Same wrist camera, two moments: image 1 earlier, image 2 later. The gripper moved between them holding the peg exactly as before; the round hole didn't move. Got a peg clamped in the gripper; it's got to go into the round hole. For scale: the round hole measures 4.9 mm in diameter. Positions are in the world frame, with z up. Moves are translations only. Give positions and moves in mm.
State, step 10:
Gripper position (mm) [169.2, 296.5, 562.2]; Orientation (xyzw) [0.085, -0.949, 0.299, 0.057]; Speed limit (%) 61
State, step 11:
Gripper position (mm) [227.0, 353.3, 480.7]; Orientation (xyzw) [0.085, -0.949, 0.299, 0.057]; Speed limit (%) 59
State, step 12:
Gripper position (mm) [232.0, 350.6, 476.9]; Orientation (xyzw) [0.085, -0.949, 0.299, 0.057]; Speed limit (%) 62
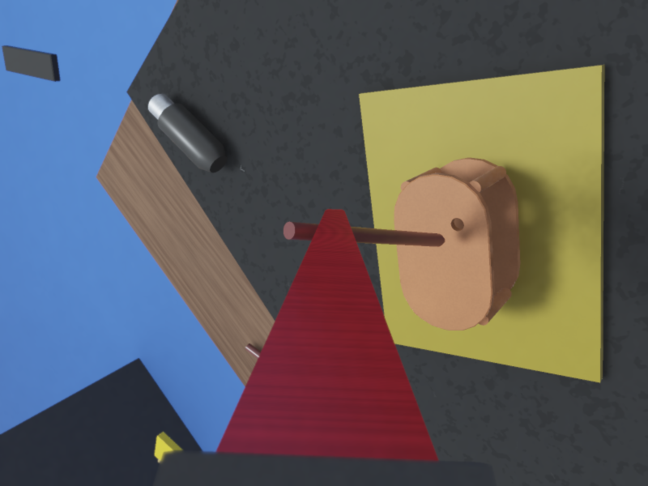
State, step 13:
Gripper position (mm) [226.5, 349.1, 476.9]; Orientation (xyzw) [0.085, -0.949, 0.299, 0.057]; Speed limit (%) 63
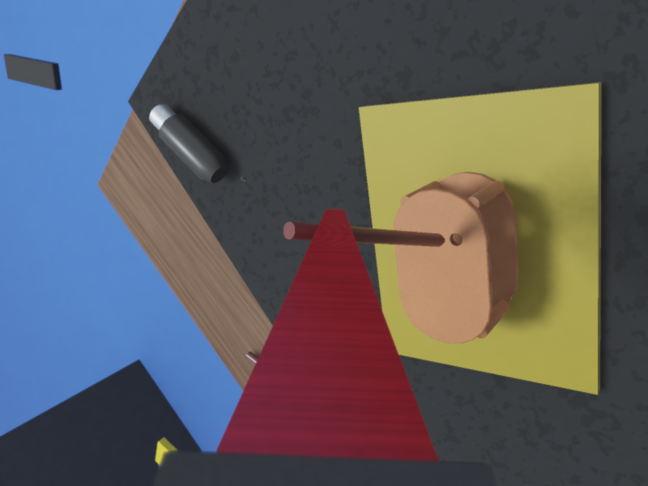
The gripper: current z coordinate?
476.9 mm
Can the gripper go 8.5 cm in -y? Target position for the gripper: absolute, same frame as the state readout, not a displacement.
[226.5, 264.1, 476.9]
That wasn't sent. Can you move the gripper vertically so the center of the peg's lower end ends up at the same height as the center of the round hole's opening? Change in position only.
[0.0, 0.0, -7.9]
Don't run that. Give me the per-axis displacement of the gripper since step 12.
[-5.5, -1.5, 0.0]
